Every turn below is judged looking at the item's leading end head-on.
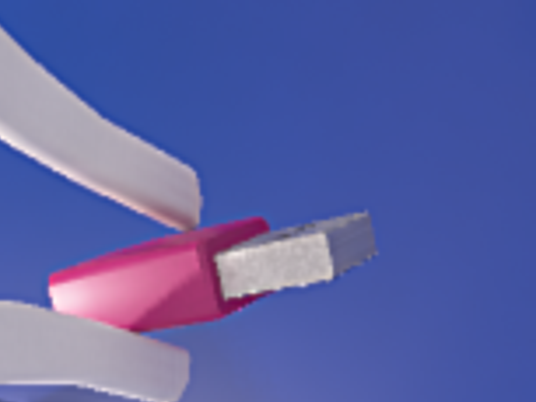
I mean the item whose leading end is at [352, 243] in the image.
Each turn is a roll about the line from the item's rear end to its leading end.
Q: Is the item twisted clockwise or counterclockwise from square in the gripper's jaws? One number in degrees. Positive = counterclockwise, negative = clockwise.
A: 25

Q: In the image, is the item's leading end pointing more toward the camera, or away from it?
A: toward
